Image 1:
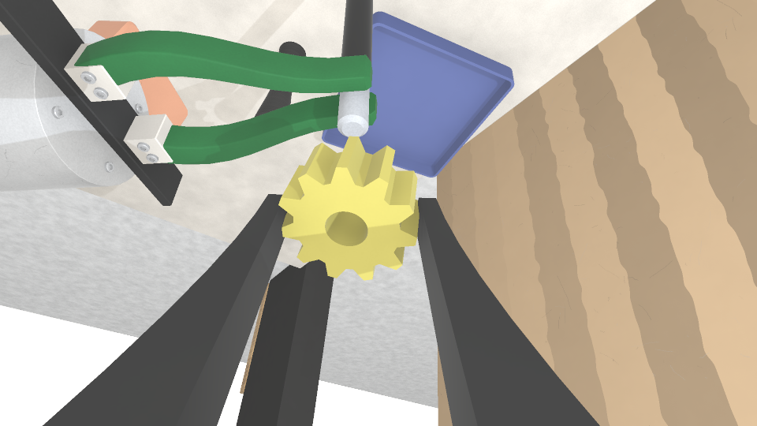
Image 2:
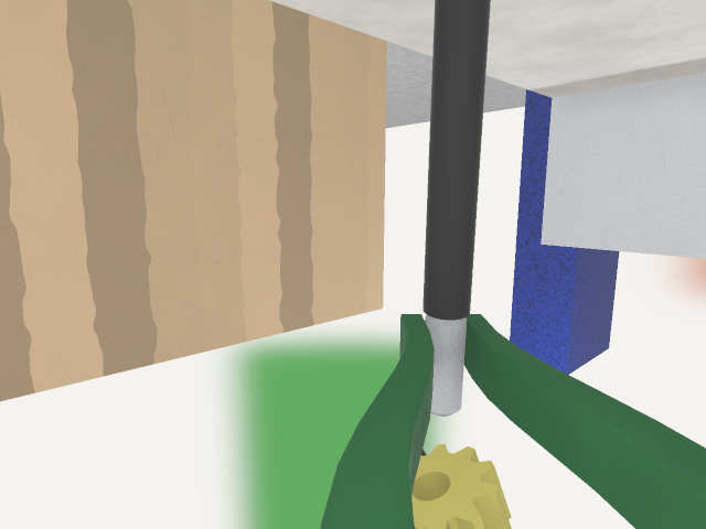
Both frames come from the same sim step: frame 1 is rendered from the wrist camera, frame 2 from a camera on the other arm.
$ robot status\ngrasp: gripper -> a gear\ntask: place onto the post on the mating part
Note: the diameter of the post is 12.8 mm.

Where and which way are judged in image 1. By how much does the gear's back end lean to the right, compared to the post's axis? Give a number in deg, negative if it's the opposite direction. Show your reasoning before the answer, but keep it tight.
Leading end at x=357, y=194
20 mm back along its center line: x=346, y=227
If it were straight, that would be at x=355, y=240
The difference has a component of 8.9 px to the left
At about 2.99 px/mm, that's 8.9 / 2.99 = 3.0 mm
Its back end leans asin(3.0 / 20) = 9° that way, so its leading end points to the right
Final answer: -9
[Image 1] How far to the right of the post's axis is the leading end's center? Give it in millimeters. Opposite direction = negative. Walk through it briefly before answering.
Leading end at x=357, y=194, post at x=352, y=130
Gap along the axis ≈ 32.0 mm
Pushed straight on, it lands at x=359, y=132
Its miss has a component of 7.0 px to the right
Scale that way ≈ 2.45 px/mm
Offset = 7.0 / 2.45 = 2.9 mm
Final answer: 2.9
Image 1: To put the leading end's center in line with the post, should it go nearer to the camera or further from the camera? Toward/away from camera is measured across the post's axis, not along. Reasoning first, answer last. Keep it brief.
Image 1: leading end at x=357, y=194, post at x=352, y=130
Image 2: leading end at x=430, y=485, post at x=441, y=408
Let g be the gap along the axis, d the offset away from image 1's camera, and s the offset to the right in image 1
s ≈ 2.9 mm
In image 1 it looks 23.0 mm out along the axis: 0.7 g + 0.72 d - 0.01 s = 23.0
In image 2 it looks -2.2 mm across the axis (right is positive): -0.92 d - 0.4 s = -2.2
Solving: g = 31.7 mm, d = 1.1 mm
Final answer: Nearer
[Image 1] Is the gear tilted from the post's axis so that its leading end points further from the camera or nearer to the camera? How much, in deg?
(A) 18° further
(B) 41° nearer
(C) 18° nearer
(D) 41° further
A
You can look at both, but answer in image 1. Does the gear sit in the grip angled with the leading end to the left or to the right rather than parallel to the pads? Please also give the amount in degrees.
Right, 8°
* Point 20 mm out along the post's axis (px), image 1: x=350, y=167
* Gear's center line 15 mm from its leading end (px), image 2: x=443, y=521
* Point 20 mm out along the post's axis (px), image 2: x=438, y=461
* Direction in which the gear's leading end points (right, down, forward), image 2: [-0.33, -0.93, -0.13]
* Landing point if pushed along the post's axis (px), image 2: x=434, y=404
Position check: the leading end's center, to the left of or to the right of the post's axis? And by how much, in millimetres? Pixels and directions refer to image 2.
Left, 2.1 mm
